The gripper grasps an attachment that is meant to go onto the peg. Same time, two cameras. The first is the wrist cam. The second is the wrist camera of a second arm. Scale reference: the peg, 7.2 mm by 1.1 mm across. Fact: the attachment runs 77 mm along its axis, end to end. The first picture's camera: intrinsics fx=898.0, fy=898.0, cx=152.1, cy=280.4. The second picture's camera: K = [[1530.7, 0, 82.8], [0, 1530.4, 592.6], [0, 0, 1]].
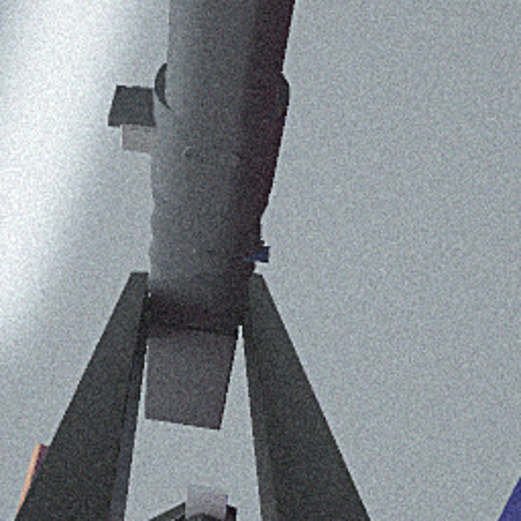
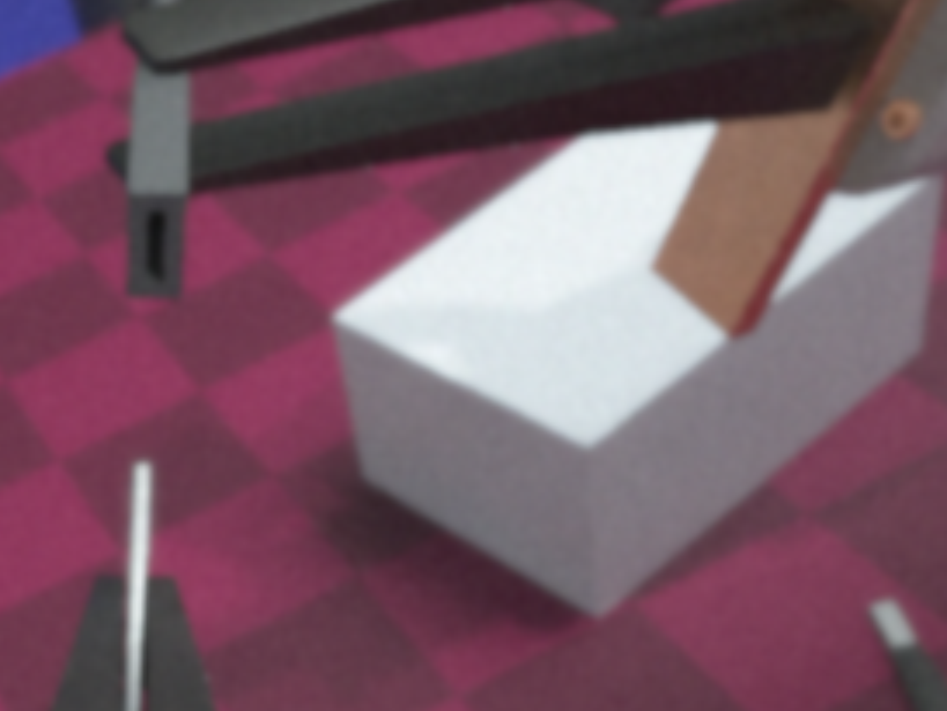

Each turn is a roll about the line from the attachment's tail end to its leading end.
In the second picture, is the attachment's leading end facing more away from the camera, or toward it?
toward
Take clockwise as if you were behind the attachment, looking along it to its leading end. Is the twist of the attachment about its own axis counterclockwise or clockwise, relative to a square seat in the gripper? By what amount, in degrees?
7° clockwise
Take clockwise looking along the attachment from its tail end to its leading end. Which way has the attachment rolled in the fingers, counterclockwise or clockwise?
clockwise
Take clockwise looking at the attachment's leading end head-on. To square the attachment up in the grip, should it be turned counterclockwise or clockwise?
clockwise
